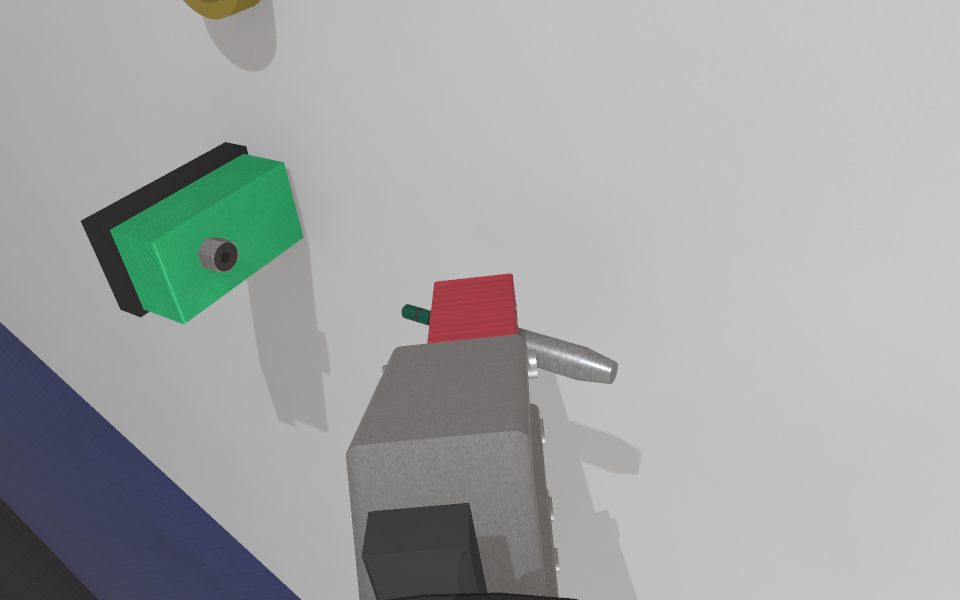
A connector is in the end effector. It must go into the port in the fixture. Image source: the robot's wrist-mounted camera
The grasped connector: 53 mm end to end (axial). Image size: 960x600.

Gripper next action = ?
It's lined up and straight, so guide it straight in.
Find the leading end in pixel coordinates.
x=404, y=310
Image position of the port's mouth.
x=226, y=256
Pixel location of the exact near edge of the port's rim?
x=221, y=255
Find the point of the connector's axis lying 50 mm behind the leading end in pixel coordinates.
x=600, y=369
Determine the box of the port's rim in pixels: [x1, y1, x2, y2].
[220, 250, 231, 263]
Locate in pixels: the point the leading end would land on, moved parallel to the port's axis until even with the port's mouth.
x=226, y=256
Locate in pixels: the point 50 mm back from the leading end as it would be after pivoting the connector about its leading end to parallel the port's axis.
x=599, y=369
